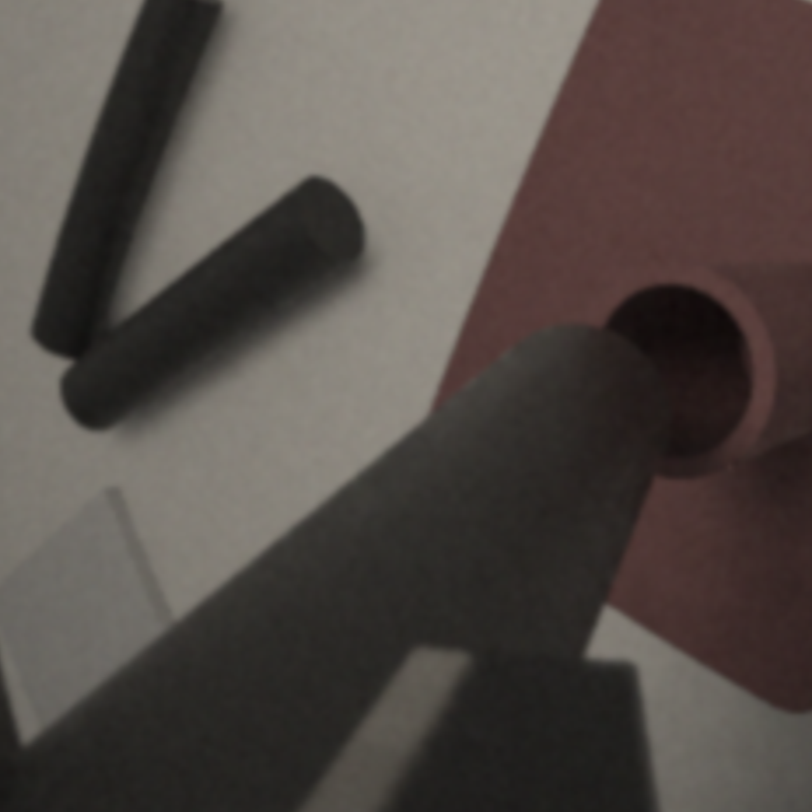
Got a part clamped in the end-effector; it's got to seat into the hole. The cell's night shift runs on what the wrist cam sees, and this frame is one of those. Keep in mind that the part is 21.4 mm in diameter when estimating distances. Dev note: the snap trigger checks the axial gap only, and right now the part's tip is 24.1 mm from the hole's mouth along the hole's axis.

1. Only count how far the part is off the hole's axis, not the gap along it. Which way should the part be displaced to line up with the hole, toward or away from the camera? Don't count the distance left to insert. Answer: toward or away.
toward
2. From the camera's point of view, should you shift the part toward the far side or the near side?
The near side
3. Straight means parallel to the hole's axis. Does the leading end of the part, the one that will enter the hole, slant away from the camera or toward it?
away
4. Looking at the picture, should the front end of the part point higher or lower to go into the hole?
lower
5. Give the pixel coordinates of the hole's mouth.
(671, 371)
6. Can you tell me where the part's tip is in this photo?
(578, 414)
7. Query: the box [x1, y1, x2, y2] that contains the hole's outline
[593, 283, 754, 458]
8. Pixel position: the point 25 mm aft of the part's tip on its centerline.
(526, 486)
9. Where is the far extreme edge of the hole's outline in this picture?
(595, 387)
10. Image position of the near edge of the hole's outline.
(751, 353)
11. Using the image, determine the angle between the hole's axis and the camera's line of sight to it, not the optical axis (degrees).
26 deg
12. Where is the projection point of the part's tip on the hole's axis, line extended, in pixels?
(580, 388)
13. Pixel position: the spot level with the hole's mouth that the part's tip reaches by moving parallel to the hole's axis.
(669, 393)
